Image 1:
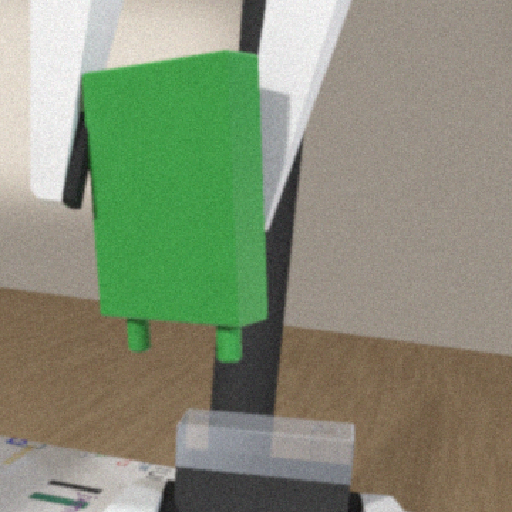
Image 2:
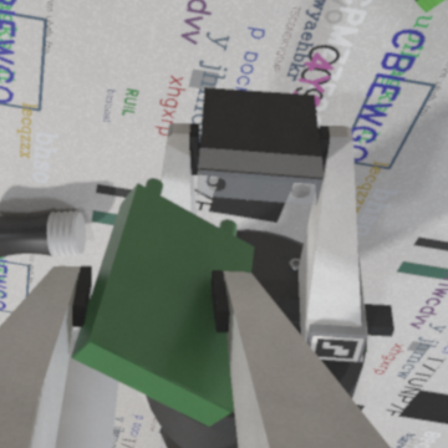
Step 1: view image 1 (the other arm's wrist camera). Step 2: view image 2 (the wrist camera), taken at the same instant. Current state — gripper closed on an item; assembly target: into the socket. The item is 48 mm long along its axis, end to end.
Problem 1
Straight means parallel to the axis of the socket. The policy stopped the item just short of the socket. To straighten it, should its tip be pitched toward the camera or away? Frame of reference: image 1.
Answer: Its tip should be pitched away from the camera.
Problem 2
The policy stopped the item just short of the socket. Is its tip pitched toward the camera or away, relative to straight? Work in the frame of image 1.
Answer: Its tip is pitched toward the camera.
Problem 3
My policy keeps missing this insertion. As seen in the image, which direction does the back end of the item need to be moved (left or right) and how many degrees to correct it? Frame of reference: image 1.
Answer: Right, 6 degrees
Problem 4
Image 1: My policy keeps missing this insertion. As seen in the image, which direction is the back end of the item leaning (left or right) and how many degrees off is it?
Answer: Left, 6 degrees
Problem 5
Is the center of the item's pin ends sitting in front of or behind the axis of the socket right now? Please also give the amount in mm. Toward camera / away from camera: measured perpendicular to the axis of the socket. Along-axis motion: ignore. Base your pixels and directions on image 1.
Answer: 4.8 mm behind
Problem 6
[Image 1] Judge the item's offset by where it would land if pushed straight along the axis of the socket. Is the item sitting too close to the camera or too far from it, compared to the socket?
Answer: Too far
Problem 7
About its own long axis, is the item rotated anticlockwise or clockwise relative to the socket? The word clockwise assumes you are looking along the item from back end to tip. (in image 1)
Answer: Clockwise
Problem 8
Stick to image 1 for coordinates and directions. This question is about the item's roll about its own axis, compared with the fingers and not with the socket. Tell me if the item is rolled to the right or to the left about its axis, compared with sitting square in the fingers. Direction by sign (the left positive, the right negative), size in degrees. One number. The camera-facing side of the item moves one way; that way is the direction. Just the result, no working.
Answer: 28
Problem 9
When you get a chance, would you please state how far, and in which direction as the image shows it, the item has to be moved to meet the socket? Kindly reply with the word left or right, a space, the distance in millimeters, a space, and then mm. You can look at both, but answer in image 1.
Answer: right 14.9 mm
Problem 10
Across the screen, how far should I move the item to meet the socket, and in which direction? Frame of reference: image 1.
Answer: 14.9 mm to the right
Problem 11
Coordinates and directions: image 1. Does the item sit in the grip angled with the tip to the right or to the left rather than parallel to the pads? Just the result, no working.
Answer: Right
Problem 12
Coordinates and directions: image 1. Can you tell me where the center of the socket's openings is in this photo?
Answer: [267, 423]
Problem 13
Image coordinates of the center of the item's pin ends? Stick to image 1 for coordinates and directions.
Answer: [183, 355]
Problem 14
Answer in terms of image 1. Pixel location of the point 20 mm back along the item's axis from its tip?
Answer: [176, 238]
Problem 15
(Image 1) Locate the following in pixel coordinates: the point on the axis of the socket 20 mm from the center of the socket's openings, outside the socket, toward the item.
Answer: [275, 306]
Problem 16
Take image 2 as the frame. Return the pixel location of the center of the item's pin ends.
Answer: [192, 203]
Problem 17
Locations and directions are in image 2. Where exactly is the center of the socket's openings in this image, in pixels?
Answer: [258, 187]
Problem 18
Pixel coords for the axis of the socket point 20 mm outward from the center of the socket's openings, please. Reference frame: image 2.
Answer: [259, 251]
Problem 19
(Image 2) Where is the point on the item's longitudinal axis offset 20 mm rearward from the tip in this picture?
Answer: [177, 269]
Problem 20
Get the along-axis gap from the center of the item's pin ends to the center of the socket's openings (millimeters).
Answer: 9.8
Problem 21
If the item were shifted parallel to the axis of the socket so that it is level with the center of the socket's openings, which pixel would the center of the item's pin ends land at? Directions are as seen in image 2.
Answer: [194, 174]
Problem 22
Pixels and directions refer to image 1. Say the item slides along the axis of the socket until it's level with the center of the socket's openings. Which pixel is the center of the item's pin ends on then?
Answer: [180, 410]
